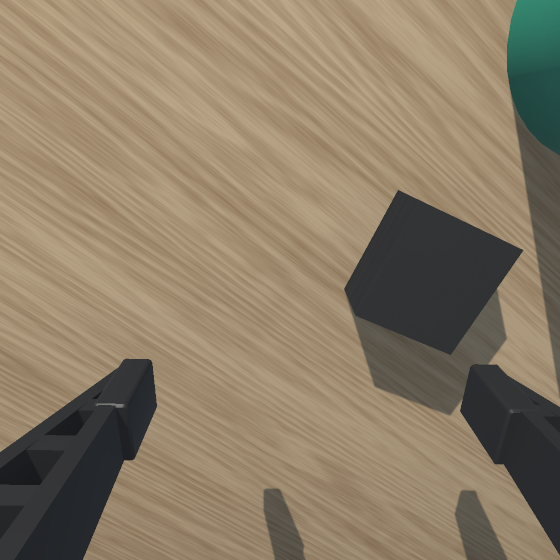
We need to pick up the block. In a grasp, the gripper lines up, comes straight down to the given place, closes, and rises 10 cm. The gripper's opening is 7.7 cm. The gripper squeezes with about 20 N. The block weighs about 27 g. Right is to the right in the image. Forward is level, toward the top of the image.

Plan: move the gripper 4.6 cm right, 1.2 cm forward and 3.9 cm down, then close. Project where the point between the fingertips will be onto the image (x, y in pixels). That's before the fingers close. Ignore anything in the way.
(440, 281)

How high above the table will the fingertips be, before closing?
1.0 cm

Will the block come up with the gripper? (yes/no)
yes
